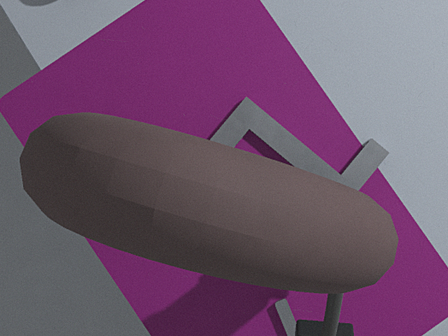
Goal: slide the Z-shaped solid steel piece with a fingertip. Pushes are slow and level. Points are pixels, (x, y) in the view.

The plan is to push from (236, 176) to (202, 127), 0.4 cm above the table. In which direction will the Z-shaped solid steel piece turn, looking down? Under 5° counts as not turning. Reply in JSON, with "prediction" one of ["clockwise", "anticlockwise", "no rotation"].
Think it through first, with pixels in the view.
In the view, it goes mostly up.
The center of mass is at (294, 152).
The push's line passes left of the center of mass.
Pushing up, left of the center of mass, turns it clockwise.
Answer: {"prediction": "clockwise"}
